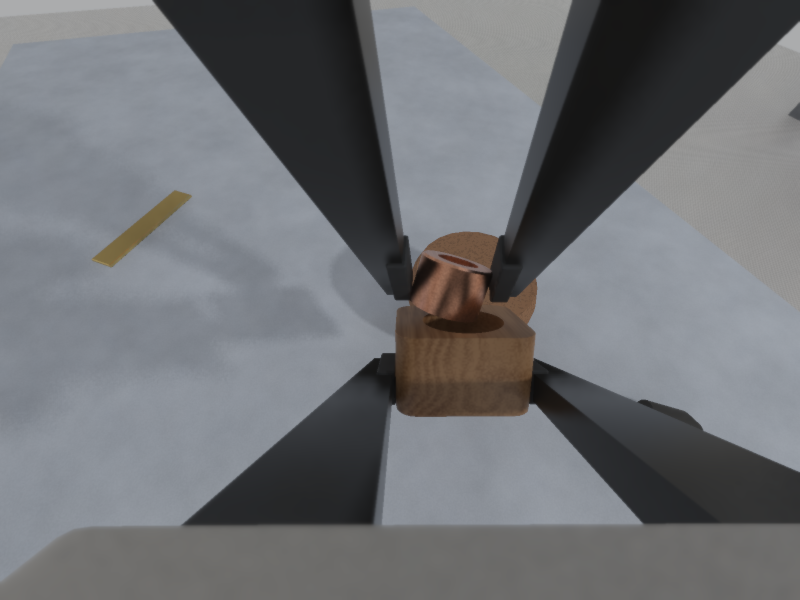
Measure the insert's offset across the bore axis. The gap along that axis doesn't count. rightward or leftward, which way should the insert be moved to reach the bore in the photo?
rightward
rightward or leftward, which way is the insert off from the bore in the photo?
leftward
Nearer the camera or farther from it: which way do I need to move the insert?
Nearer the camera.
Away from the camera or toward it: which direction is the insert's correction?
Toward the camera.
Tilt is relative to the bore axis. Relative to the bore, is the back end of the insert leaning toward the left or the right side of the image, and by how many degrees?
Toward the right side, 16 degrees
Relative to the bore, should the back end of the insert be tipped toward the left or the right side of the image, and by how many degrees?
Toward the left side, 16 degrees
